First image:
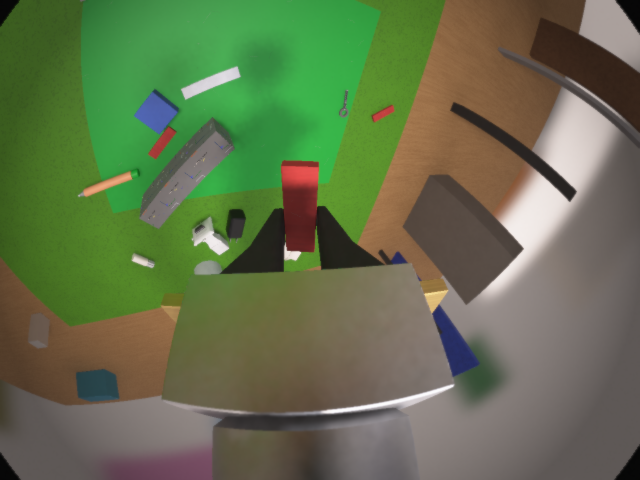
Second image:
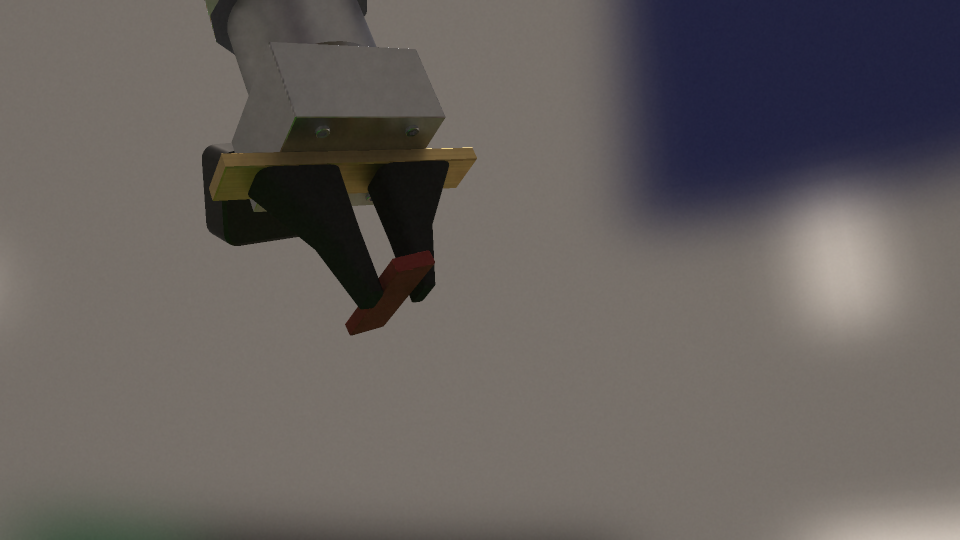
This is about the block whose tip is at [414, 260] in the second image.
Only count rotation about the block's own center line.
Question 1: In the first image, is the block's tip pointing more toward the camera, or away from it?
away

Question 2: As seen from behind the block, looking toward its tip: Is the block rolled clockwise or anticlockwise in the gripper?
clockwise
